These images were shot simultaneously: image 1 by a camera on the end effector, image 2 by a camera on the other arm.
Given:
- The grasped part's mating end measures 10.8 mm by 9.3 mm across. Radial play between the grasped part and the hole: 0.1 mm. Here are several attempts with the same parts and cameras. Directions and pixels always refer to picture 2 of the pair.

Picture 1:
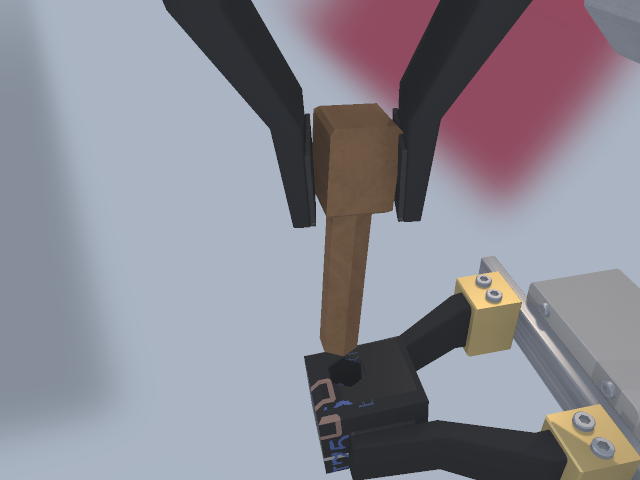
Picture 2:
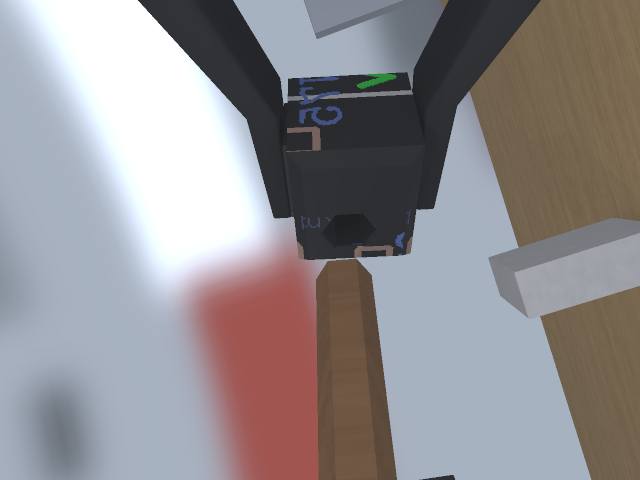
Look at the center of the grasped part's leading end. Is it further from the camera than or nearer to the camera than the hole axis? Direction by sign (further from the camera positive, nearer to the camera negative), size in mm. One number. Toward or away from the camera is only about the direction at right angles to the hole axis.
1
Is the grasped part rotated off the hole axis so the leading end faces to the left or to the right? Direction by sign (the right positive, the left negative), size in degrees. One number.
0
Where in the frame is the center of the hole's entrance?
(349, 231)
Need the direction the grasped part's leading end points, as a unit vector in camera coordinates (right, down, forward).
[-0.02, -0.66, 0.75]

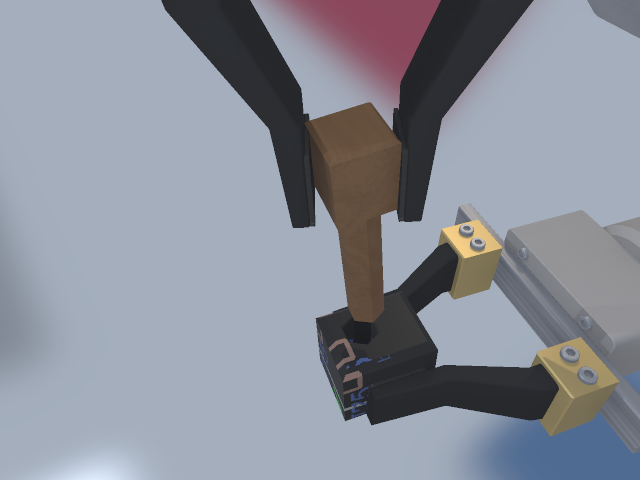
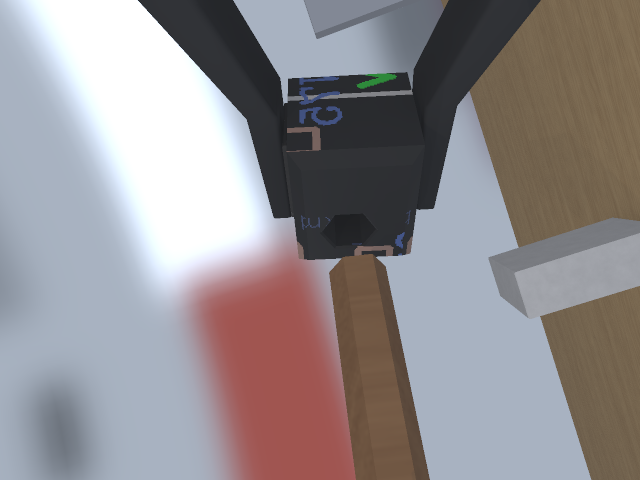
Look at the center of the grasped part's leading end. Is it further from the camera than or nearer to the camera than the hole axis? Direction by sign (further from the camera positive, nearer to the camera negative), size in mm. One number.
-1
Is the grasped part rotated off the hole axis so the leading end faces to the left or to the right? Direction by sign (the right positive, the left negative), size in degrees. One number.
-4
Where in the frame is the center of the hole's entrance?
(349, 231)
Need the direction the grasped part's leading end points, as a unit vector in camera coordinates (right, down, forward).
[-0.10, -0.80, 0.59]

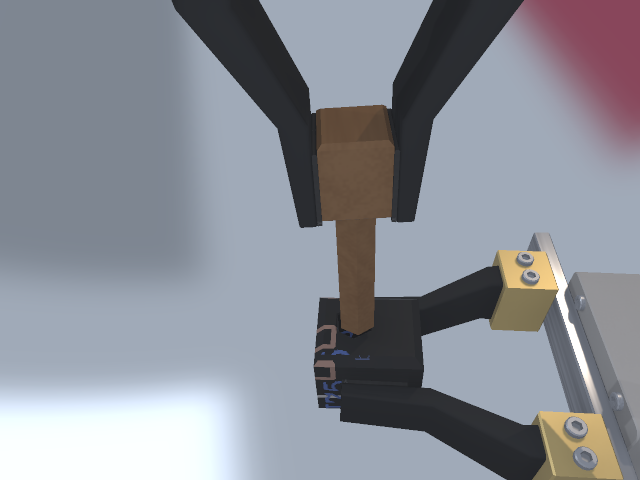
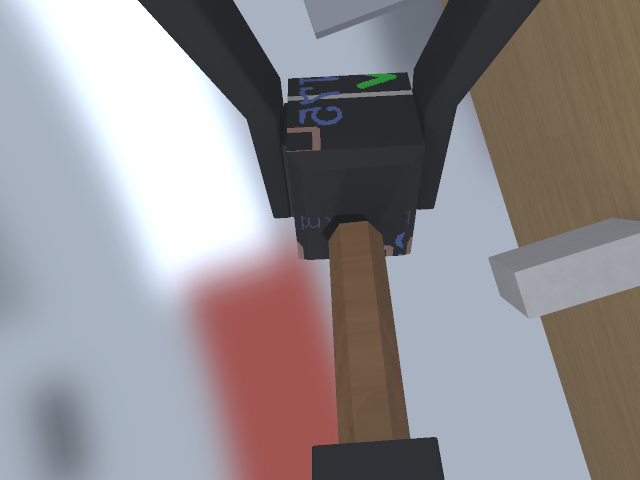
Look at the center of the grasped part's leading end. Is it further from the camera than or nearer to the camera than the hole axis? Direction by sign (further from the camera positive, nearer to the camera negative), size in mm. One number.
-1
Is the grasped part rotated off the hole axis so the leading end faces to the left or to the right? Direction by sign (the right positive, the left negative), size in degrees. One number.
0
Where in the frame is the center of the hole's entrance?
(349, 231)
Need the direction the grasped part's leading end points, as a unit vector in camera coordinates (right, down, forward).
[-0.03, -0.76, 0.66]
